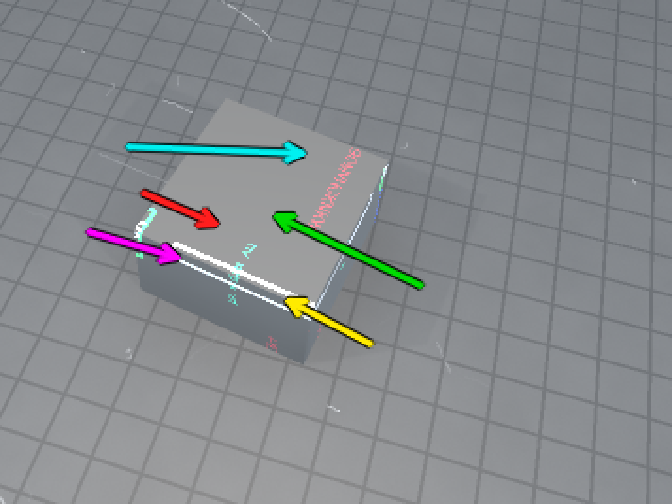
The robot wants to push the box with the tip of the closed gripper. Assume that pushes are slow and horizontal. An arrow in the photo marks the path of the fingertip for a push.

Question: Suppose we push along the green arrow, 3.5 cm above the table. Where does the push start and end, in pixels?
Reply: From [420, 285] to [277, 216]

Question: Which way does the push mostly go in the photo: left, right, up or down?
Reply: left

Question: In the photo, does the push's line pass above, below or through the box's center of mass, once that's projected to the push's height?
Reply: Through it

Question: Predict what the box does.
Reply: It slides along with almost no turn.
